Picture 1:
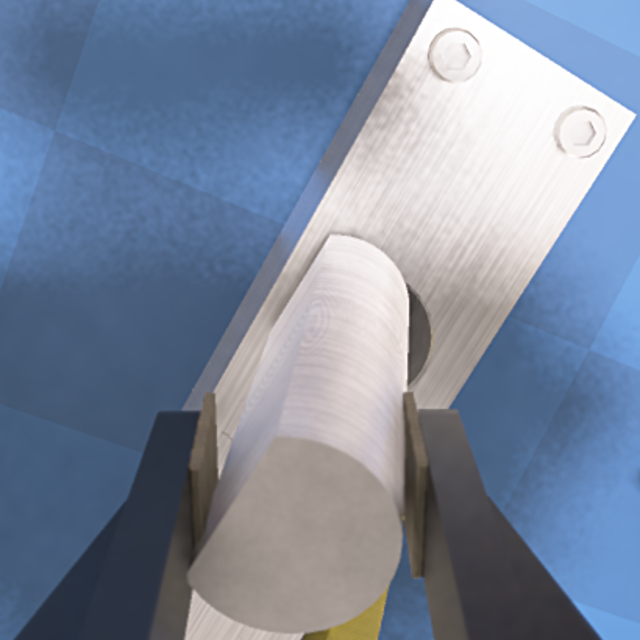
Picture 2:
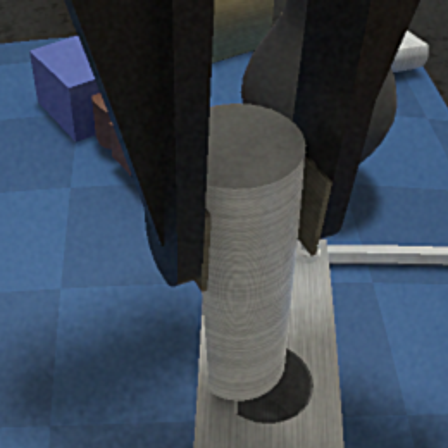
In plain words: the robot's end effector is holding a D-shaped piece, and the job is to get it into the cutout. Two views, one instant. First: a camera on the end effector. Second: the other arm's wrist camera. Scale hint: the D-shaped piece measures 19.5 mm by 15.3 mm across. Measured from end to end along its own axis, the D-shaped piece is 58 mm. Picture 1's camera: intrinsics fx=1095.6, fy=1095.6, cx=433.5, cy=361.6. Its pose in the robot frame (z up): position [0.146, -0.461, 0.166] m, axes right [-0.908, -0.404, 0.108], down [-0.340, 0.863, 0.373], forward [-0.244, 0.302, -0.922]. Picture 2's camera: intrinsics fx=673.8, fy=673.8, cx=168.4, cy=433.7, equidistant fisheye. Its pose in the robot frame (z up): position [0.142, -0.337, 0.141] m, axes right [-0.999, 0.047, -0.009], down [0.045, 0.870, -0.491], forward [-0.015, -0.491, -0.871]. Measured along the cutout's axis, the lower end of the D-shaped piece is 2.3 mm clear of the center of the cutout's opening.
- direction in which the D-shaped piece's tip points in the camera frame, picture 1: [-0.01, -0.39, 0.92]
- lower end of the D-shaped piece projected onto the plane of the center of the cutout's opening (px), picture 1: (335, 299)
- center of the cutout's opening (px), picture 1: (360, 340)
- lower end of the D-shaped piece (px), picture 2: (238, 359)
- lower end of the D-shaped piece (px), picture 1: (335, 305)
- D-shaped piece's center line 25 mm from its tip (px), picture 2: (238, 285)
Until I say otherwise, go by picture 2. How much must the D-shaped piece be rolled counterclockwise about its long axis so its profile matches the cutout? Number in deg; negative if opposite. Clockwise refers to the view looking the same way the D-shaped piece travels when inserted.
+2
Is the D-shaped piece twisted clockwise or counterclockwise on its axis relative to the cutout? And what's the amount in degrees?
2 degrees clockwise
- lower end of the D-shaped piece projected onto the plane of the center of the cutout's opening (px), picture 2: (237, 366)
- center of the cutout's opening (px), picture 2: (264, 381)
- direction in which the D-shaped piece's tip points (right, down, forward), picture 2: [0.09, 0.44, 0.89]
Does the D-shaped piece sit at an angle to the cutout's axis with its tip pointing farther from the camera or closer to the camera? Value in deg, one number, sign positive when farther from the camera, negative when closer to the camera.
+4
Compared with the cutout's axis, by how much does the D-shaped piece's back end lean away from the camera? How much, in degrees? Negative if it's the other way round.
-4
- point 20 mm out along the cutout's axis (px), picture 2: (276, 321)
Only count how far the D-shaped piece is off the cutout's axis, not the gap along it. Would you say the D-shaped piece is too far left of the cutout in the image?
Yes
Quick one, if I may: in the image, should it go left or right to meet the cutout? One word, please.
right
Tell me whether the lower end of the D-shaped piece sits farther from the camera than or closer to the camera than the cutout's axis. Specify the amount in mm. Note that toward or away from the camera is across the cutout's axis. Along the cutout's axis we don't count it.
2.7 mm farther
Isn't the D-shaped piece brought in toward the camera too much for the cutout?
No
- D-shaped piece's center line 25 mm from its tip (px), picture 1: (320, 381)
